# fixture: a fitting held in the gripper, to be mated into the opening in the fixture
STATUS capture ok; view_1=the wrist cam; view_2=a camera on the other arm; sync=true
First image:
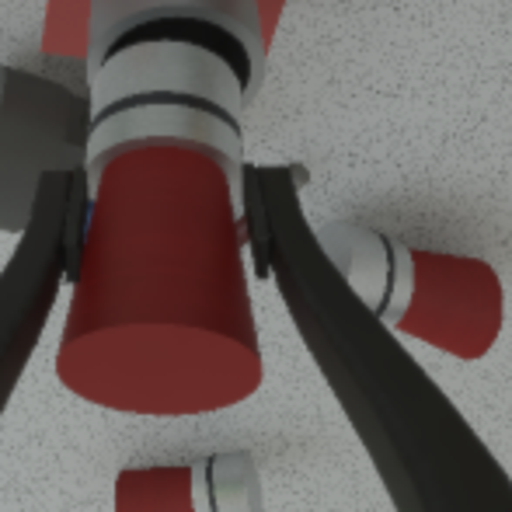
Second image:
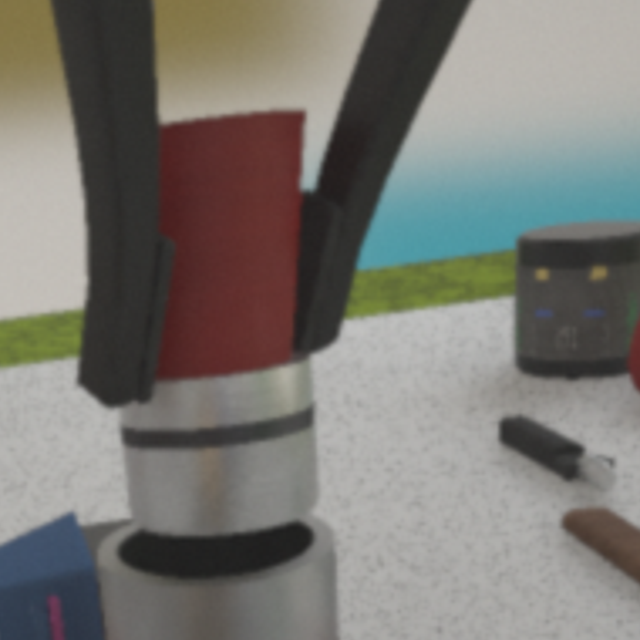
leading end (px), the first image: (166, 87)
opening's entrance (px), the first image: (176, 72)
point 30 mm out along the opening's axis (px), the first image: (181, 185)
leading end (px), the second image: (224, 512)
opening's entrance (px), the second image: (214, 542)
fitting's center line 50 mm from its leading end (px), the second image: (196, 192)
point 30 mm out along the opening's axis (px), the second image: (200, 361)
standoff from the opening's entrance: 4.8 mm
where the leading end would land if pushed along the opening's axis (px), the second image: (226, 539)
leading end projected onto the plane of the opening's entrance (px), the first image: (166, 71)
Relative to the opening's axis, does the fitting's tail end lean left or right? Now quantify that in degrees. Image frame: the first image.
left, 3°
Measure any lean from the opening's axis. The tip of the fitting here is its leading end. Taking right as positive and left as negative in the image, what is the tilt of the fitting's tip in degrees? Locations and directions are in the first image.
3°
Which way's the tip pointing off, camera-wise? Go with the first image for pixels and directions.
Toward the camera.
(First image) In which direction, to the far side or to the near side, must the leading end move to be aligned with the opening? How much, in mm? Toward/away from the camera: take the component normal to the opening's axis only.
far side, 0.5 mm
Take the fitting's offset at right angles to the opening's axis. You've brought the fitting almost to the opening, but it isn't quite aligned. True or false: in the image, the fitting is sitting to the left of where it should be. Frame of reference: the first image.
True
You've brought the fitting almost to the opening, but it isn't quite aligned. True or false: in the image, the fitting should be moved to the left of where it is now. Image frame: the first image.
False
